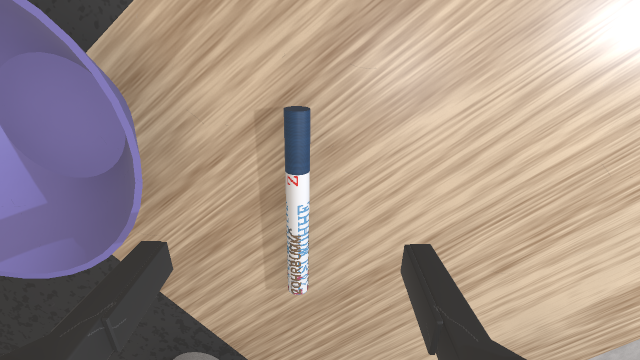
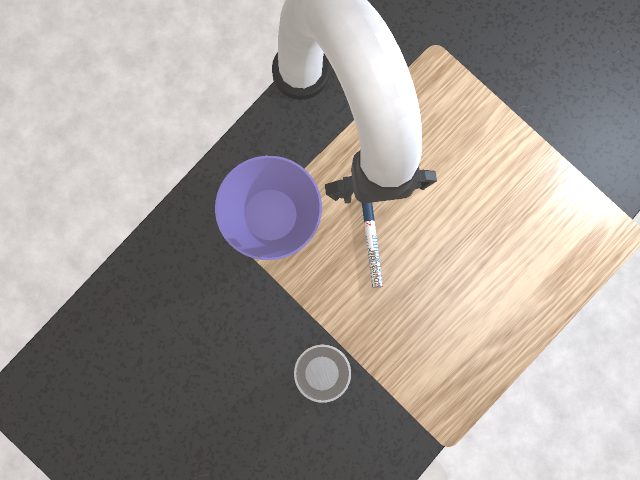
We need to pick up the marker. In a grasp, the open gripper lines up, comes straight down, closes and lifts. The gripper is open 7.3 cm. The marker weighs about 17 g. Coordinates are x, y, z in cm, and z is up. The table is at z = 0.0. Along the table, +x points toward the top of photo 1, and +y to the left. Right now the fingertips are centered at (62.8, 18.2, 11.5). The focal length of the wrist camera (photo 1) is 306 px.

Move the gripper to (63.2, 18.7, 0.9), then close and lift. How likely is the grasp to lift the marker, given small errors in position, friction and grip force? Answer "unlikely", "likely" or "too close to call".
too close to call

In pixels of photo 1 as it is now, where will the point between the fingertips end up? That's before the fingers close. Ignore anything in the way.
(294, 142)

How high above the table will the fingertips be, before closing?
0.9 cm

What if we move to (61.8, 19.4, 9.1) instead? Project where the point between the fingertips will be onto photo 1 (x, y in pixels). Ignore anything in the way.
(265, 240)

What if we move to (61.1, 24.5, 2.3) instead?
(200, 183)
